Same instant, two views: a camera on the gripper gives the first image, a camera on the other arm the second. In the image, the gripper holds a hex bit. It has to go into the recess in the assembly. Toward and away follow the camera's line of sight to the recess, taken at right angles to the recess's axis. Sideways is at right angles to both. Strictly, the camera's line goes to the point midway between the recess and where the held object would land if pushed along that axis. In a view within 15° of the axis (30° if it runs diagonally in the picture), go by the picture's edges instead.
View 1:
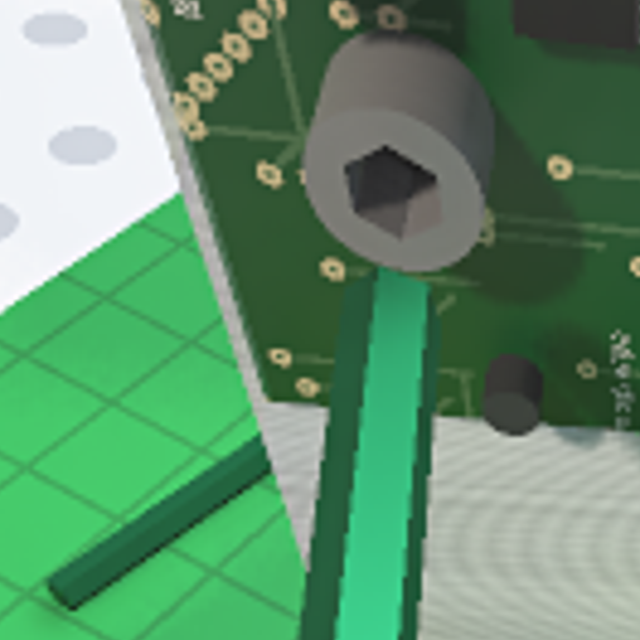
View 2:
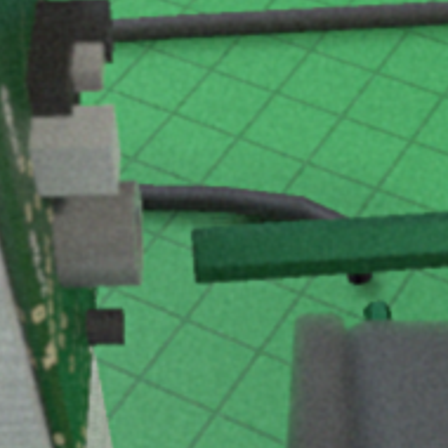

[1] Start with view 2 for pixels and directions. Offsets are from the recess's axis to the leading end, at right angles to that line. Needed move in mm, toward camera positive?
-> 2.7 mm
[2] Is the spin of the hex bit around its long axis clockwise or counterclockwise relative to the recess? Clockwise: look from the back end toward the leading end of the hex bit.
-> Counterclockwise
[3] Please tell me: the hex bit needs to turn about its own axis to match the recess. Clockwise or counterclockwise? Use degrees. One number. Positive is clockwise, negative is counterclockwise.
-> +8.0
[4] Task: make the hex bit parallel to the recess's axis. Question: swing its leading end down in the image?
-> No
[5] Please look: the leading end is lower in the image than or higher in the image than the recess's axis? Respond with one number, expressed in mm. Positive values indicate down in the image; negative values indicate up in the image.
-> +2.5
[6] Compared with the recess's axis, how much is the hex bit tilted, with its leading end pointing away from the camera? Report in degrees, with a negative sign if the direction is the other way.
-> -2.4
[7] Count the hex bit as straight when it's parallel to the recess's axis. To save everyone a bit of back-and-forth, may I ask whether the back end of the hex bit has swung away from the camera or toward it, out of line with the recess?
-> Away
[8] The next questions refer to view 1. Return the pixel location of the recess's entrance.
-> [394, 194]
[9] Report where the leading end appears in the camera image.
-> [394, 303]
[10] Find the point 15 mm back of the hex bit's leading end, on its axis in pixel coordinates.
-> [376, 478]
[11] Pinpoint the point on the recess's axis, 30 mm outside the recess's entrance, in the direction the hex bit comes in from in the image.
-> [317, 560]
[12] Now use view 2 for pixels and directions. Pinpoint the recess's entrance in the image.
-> [138, 233]
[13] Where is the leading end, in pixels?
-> [192, 256]
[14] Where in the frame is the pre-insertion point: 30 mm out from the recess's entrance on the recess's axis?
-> [424, 227]
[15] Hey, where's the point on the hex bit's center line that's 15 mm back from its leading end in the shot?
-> [331, 247]
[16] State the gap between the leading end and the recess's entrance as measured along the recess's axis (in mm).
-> 5.5
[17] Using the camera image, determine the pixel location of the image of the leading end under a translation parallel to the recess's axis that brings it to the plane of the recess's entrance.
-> [141, 257]
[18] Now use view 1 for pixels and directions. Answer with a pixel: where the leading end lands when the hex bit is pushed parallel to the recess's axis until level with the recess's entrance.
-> [405, 247]
